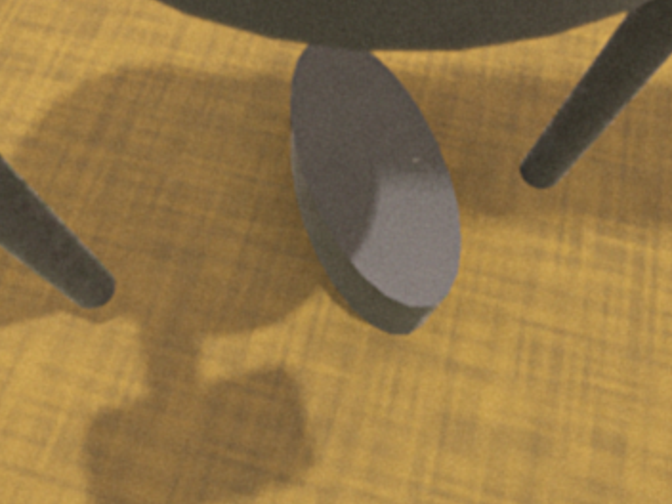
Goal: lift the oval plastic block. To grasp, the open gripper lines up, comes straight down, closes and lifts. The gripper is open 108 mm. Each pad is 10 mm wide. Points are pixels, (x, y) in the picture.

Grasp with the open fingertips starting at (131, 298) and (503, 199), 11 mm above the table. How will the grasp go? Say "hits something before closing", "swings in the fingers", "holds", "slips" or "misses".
holds
